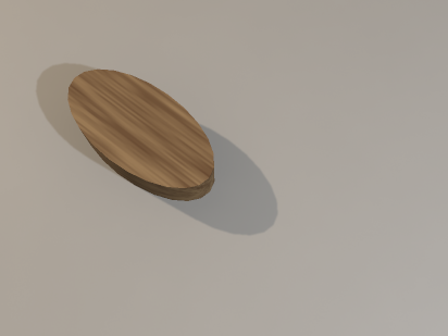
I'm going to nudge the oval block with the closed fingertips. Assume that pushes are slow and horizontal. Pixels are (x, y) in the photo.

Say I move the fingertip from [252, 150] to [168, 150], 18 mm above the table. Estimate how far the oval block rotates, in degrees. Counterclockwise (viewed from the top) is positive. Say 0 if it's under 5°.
-21
